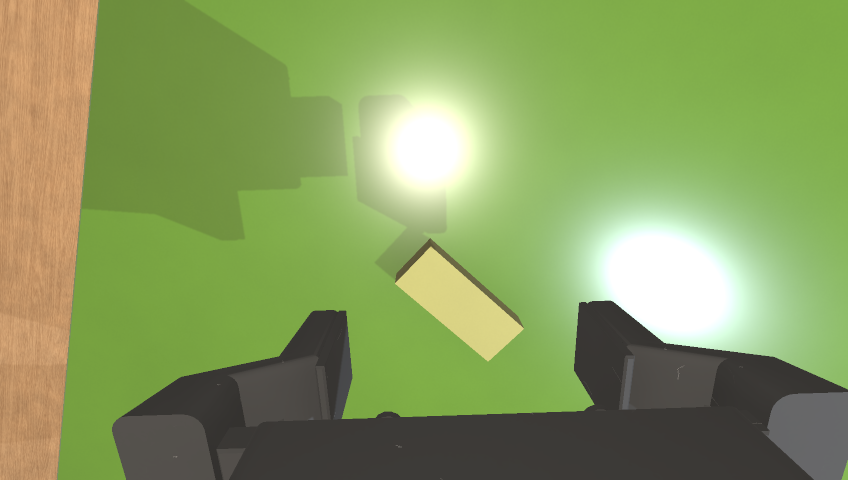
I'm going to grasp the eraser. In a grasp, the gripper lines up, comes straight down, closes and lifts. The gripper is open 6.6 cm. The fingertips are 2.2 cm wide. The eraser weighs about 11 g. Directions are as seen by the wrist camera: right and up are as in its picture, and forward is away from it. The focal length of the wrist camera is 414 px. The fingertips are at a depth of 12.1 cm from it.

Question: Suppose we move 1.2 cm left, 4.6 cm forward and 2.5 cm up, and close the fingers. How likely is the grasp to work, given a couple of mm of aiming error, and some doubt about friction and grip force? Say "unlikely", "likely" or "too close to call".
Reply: unlikely
